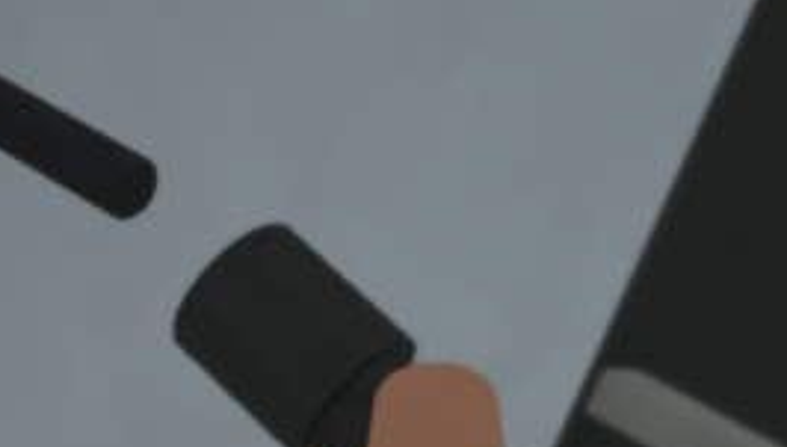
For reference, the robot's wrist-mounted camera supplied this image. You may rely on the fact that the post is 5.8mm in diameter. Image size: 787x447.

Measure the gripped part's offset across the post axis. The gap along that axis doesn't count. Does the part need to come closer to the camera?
Yes.
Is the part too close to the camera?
No.
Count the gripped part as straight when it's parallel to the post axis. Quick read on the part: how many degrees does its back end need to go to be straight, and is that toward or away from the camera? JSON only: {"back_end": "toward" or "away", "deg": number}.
{"back_end": "toward", "deg": 13}
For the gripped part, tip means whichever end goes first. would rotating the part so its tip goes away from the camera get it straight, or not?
yes
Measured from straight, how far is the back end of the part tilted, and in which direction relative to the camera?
13°, away from the camera
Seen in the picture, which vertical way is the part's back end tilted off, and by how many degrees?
Down, 12°
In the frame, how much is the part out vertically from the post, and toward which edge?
2.7 mm, toward the bottom edge
